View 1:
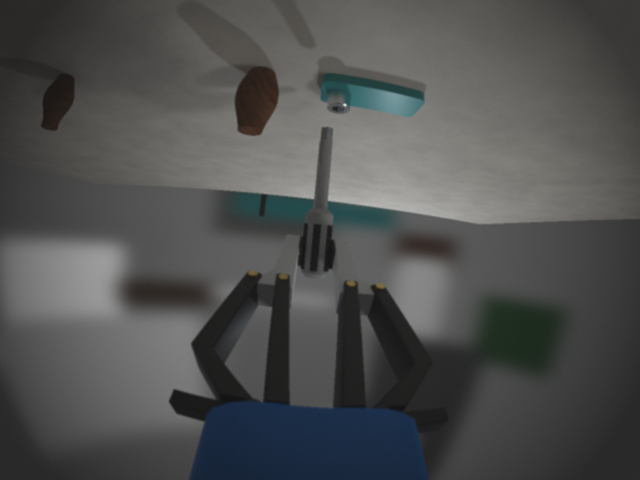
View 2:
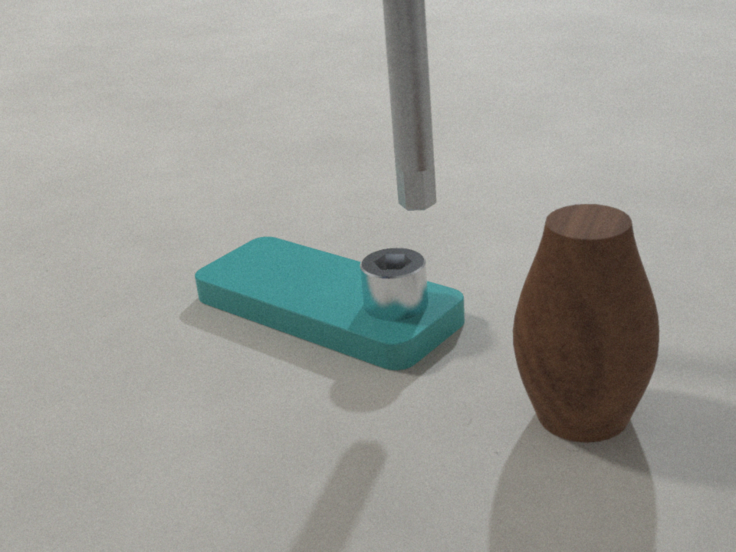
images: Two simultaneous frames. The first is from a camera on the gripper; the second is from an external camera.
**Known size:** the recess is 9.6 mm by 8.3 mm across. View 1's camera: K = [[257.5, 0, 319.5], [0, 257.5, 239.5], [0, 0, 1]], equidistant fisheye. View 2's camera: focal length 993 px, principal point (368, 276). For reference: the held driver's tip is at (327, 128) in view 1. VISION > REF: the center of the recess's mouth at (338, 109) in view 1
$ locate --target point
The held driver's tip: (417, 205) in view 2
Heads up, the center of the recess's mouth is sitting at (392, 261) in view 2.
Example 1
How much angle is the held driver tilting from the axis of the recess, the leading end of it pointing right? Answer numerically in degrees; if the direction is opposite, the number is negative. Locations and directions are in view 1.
-1

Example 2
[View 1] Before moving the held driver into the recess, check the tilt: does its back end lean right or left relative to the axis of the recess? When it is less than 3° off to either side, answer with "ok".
ok

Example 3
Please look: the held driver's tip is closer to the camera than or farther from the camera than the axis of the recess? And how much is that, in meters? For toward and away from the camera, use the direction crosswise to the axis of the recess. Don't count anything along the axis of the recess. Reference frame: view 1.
0.0035 m farther

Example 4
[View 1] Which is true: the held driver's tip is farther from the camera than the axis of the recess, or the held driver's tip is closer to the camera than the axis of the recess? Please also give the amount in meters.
0.0035 m farther

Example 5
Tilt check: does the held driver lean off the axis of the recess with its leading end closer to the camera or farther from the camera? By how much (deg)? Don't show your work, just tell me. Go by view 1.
1° closer
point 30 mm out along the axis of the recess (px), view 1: (334, 147)
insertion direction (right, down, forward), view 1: [0.11, -0.99, -0.02]
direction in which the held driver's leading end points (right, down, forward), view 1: [0.09, -1.00, -0.04]
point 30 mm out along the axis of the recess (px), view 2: (384, 146)
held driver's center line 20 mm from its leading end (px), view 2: (412, 124)
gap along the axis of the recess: 0.0150 m
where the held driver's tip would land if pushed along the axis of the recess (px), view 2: (420, 260)
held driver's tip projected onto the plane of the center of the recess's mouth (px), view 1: (329, 110)
